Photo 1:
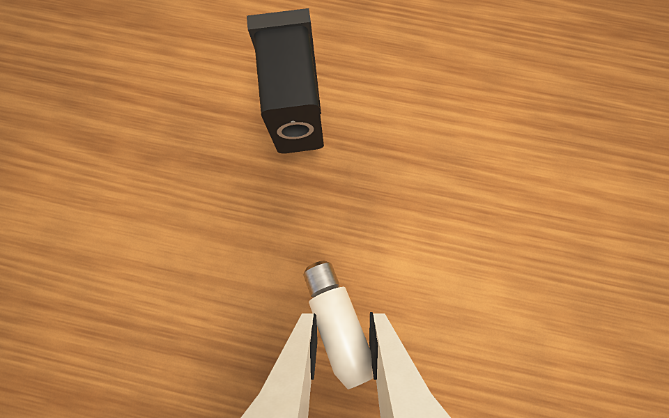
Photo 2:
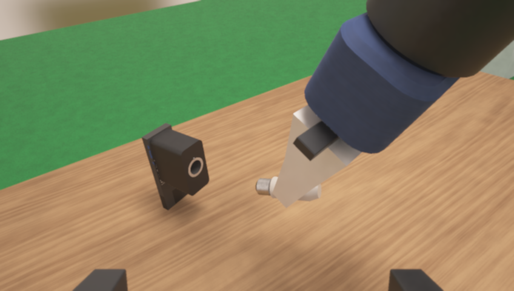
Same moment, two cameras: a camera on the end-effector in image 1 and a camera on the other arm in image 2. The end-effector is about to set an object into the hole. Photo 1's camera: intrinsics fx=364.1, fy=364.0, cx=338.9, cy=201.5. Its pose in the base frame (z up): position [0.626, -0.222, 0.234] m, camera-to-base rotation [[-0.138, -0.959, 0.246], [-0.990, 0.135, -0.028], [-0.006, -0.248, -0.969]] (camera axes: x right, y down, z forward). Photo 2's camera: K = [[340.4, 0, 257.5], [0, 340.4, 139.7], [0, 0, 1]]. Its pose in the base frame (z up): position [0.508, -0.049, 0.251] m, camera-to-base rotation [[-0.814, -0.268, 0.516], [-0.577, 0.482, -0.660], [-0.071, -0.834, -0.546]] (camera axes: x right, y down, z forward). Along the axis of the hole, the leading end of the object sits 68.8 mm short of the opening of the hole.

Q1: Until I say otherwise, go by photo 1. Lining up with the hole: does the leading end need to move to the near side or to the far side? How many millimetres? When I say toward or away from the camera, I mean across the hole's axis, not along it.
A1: far side, 5.9 mm

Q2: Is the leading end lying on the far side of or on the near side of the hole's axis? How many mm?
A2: near side, 5.9 mm

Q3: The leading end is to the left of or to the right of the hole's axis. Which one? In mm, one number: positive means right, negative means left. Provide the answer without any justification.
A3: 2.0

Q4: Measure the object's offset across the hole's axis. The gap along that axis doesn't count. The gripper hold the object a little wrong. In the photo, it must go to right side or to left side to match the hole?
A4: Left side

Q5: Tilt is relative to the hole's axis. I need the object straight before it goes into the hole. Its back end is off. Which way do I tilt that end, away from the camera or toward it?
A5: Away from the camera.
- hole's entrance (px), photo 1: (295, 130)
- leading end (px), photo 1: (315, 265)
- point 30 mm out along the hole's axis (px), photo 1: (302, 187)
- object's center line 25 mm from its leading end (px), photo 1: (336, 319)
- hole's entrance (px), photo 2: (195, 167)
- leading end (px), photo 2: (257, 186)
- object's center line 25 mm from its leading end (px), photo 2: (287, 188)
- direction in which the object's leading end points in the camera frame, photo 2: [-0.91, -0.01, 0.42]
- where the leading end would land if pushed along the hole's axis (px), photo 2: (196, 160)
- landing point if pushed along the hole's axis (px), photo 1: (298, 125)
